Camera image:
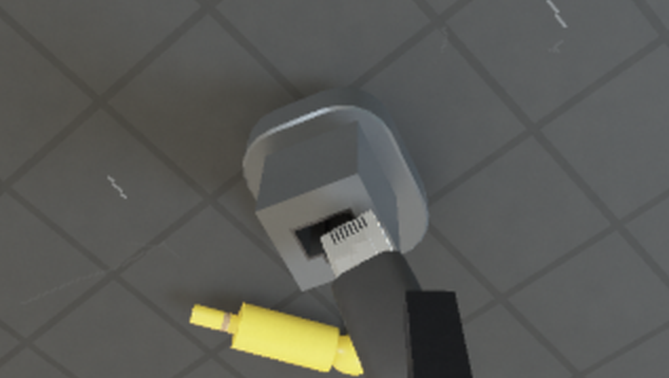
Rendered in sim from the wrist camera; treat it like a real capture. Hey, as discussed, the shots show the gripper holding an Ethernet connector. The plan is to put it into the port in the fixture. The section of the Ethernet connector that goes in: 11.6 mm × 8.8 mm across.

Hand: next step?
Swing the Ethernet connector's tail end 17 deg left and 4 deg closer to the camera, pivoting on its tip. Move the Ethernet connector 4.6 mm left and 1.9 mm farther from the camera. Then guide it straight in.

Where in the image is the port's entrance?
(328, 234)

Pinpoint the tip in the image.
(351, 233)

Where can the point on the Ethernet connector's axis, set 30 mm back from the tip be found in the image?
(400, 342)

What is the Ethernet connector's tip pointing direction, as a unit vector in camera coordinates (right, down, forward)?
[-0.27, -0.51, 0.82]

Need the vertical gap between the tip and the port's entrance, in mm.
2.0 mm
